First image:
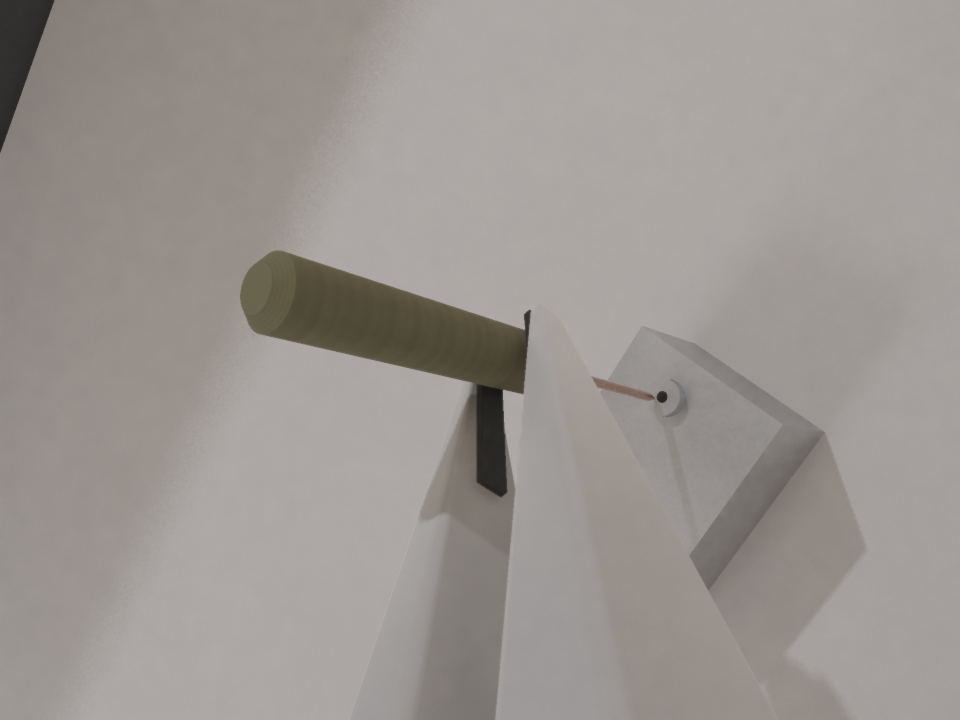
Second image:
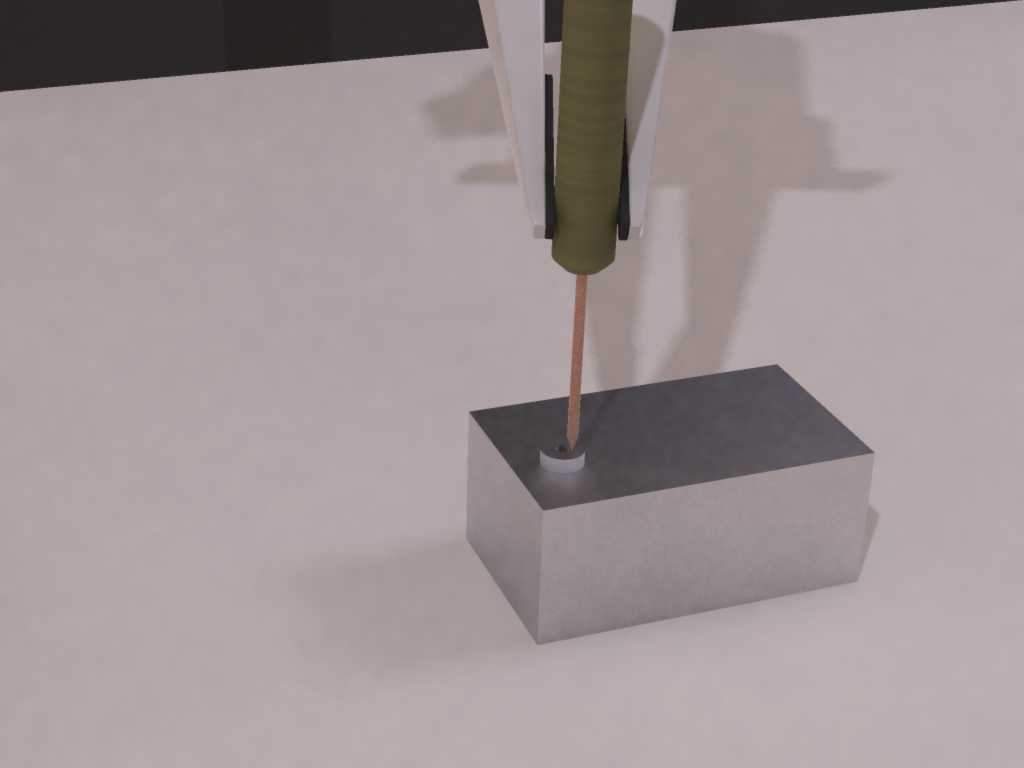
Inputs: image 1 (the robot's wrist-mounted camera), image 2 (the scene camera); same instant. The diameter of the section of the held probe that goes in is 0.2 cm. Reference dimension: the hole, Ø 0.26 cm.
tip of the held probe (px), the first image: (654, 398)
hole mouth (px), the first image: (662, 396)
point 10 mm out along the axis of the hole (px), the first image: (640, 392)
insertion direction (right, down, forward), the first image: [0.63, 0.12, 0.77]
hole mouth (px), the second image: (562, 448)
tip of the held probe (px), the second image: (571, 449)
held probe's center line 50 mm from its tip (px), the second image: (586, 197)
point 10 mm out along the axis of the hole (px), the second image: (565, 399)
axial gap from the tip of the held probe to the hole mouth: 0.2 mm
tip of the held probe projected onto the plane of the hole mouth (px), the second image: (571, 450)
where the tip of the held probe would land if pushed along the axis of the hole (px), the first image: (654, 398)
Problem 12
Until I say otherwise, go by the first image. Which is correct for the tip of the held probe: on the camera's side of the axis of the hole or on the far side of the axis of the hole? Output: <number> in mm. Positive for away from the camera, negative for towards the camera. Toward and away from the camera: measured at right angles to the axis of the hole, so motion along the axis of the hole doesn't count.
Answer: 1.6
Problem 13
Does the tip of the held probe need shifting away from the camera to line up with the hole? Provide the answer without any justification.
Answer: no
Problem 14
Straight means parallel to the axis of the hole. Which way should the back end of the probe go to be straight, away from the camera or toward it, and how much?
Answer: Toward the camera, 3 degrees.
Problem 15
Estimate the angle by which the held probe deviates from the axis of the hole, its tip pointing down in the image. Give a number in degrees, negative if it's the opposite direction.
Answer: 2
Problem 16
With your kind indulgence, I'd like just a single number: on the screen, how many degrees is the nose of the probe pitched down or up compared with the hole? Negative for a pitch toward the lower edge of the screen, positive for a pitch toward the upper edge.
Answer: -2°
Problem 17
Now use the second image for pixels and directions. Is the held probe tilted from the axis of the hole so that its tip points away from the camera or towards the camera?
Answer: away
